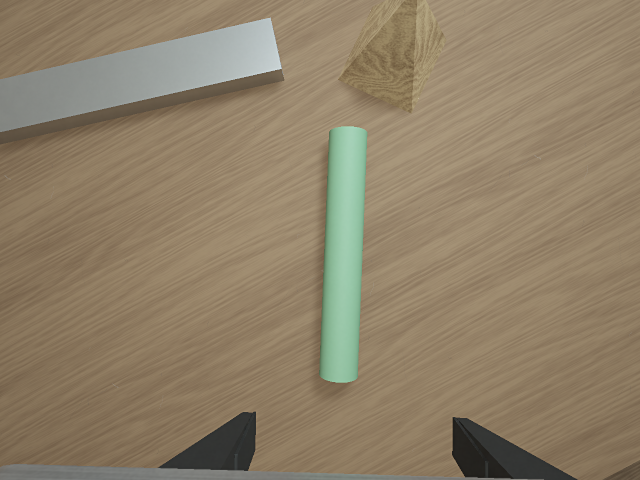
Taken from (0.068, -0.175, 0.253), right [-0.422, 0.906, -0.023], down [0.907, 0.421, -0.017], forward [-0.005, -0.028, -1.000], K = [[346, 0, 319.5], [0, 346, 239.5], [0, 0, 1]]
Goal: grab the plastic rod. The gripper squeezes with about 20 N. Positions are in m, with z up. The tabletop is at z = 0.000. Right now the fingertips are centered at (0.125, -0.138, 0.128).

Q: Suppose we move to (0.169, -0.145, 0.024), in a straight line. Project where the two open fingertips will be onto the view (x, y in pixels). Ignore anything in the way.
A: (251, 403) and (358, 406)

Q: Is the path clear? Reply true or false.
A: true
